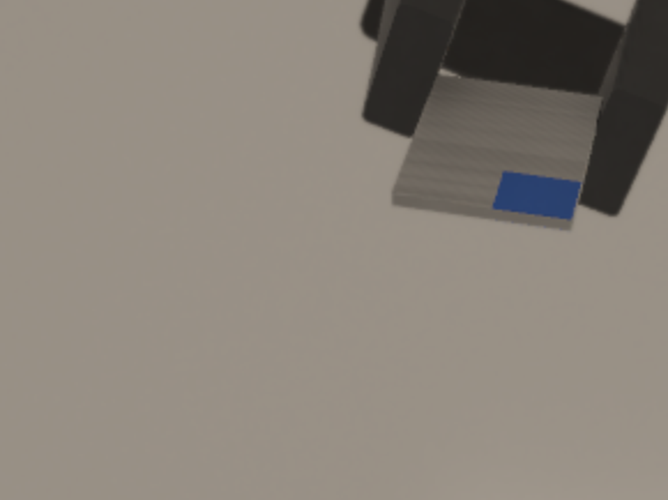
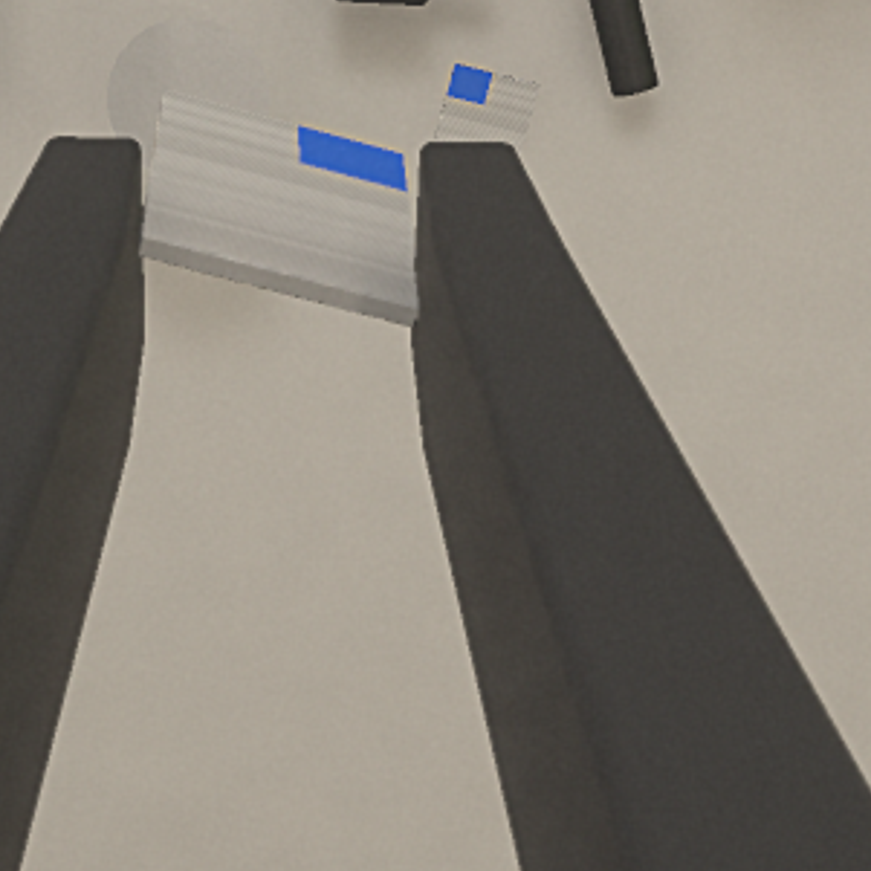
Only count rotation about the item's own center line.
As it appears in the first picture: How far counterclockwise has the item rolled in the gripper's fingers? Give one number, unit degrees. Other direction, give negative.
15.6
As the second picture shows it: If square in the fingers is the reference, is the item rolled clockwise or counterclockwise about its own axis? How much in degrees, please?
clockwise, 15.6°
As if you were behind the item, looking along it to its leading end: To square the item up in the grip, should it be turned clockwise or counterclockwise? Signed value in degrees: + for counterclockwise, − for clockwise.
15.6
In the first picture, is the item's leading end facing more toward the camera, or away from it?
toward
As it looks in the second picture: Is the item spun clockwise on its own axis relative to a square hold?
yes
